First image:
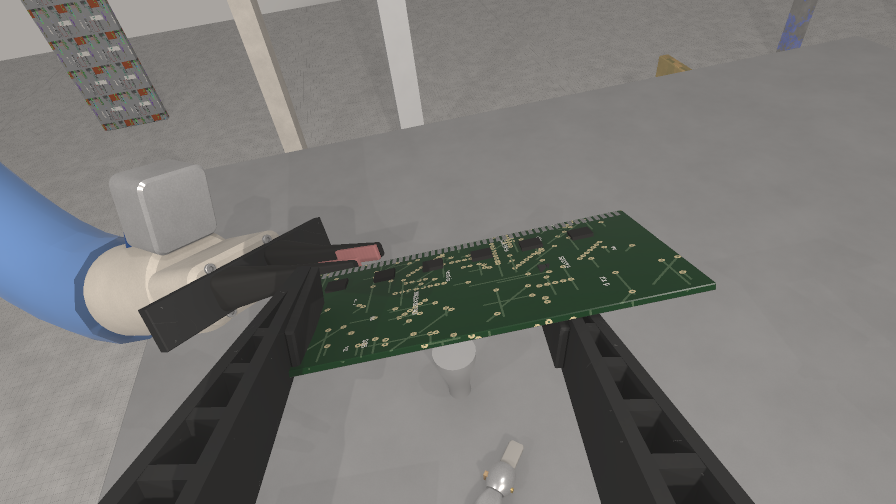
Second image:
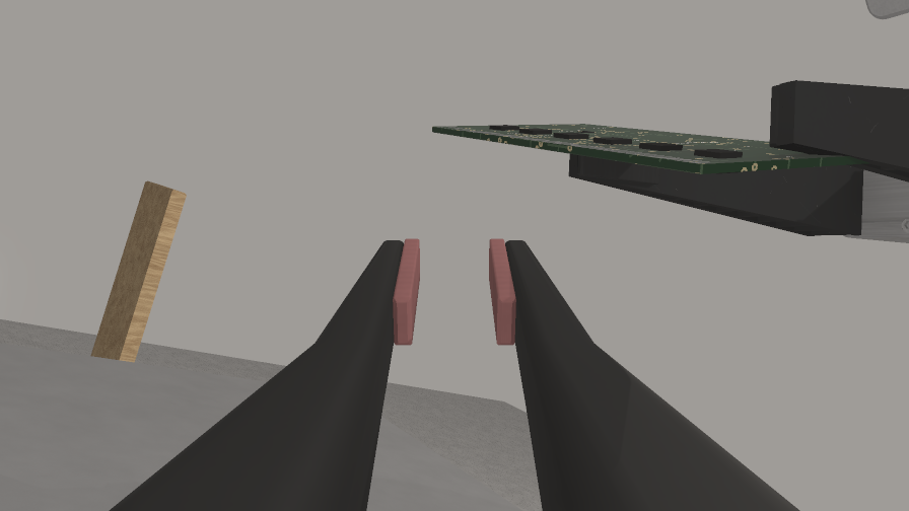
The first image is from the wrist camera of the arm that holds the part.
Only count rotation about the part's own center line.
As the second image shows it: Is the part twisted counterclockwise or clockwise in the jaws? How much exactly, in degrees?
12 degrees clockwise

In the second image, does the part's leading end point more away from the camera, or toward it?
Toward

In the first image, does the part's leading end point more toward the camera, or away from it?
Away
